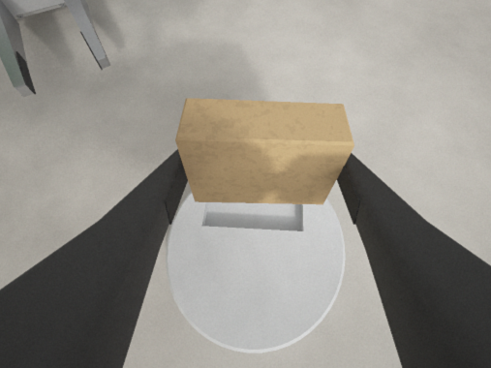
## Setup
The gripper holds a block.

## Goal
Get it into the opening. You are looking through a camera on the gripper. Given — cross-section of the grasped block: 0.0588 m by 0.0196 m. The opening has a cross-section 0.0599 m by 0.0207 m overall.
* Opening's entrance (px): (253, 211)
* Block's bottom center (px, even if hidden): (259, 185)
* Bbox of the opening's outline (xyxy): [201, 192, 303, 231]
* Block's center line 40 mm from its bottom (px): (264, 132)
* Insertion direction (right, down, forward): [0.01, 0.52, 0.85]
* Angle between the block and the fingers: 68.4°
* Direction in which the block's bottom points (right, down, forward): [-0.05, 0.62, 0.78]
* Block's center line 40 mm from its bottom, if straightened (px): (258, 143)
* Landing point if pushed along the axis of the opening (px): (260, 209)
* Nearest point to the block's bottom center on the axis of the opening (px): (250, 186)
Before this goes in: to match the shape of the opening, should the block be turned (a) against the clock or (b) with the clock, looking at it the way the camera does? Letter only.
b
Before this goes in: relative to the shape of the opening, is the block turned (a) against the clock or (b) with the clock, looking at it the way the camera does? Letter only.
a
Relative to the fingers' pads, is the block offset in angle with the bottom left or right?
Left
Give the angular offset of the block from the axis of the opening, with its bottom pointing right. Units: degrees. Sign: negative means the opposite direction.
-4.0
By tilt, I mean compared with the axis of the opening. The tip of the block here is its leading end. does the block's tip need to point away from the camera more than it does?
yes
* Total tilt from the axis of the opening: 7.8°
